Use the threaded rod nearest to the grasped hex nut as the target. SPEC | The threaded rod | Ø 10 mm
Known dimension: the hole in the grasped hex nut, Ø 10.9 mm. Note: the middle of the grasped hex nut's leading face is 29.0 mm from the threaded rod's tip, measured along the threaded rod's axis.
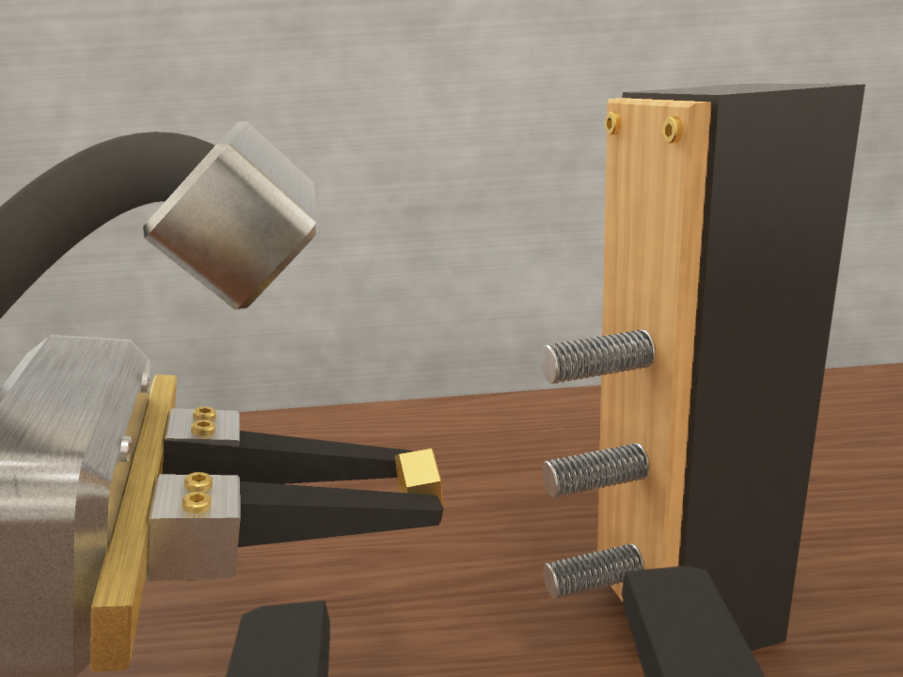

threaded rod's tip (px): (548, 479)
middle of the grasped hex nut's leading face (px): (435, 480)
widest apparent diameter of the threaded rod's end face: 38 px
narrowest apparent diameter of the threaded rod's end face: 12 px
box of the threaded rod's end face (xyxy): [541, 461, 556, 498]
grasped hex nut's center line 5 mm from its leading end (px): (415, 484)
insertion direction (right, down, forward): [0.96, -0.15, 0.23]
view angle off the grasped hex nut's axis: 81 degrees
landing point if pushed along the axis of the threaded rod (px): (541, 459)
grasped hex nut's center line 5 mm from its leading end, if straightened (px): (415, 484)
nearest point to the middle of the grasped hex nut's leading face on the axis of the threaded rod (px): (440, 501)
